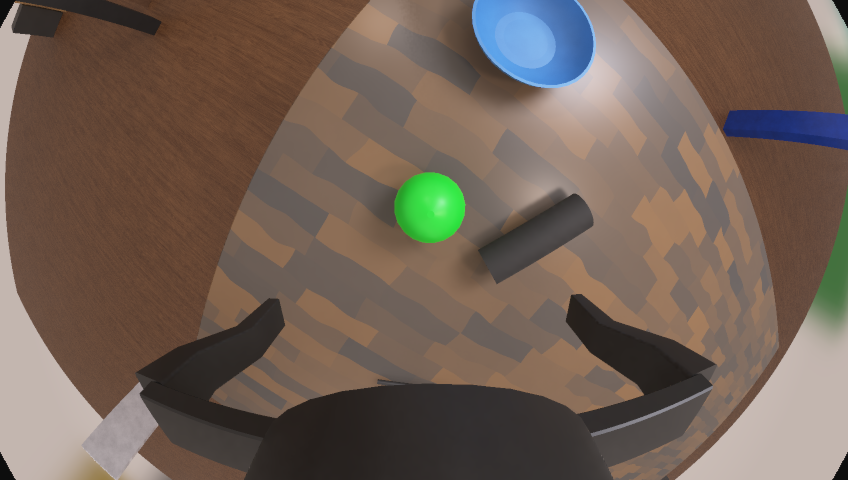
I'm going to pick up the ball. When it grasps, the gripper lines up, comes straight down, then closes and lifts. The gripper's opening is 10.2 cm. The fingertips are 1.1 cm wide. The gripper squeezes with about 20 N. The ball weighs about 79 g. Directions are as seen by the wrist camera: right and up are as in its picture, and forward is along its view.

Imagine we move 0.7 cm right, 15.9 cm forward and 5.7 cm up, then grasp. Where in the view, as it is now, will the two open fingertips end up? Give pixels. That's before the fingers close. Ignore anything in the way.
[373, 204] and [490, 203]

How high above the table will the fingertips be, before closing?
4.0 cm

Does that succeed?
Yes

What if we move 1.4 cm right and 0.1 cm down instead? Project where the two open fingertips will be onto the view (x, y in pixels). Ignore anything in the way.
[319, 318] and [600, 308]

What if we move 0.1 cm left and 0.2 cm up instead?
[278, 307] and [565, 304]

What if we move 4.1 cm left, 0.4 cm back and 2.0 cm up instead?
[191, 253] and [457, 253]

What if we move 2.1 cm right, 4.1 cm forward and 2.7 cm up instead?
[360, 237] and [568, 235]
